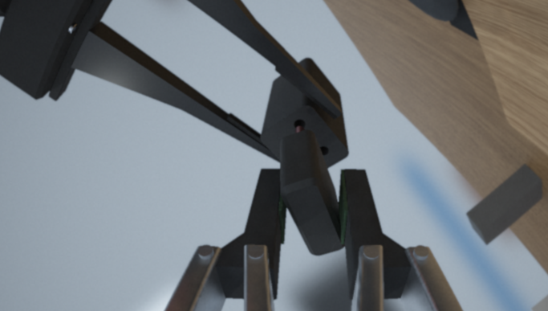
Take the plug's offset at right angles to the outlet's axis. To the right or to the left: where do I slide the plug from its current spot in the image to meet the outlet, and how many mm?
To the right, 2 mm
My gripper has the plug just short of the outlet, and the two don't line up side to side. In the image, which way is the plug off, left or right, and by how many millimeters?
Left, 2 mm
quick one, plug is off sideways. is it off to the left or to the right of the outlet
to the left
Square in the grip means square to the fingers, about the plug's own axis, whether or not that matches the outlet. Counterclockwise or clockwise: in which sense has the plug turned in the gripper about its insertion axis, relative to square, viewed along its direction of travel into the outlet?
Counterclockwise
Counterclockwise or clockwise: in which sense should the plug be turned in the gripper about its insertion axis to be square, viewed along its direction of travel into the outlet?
Clockwise
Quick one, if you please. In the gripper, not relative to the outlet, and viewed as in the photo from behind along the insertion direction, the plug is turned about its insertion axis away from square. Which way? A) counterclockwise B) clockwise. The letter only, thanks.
A
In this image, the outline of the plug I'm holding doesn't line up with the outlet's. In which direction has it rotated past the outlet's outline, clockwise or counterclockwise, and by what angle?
Clockwise, 19°.
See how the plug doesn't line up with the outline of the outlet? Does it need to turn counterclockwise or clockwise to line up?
counterclockwise
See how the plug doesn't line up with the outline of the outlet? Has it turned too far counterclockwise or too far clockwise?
clockwise
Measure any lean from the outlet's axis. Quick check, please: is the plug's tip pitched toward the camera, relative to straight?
No
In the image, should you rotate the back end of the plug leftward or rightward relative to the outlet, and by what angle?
Leftward, 4°
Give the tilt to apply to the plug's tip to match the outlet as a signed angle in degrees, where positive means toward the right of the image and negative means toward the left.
+4°
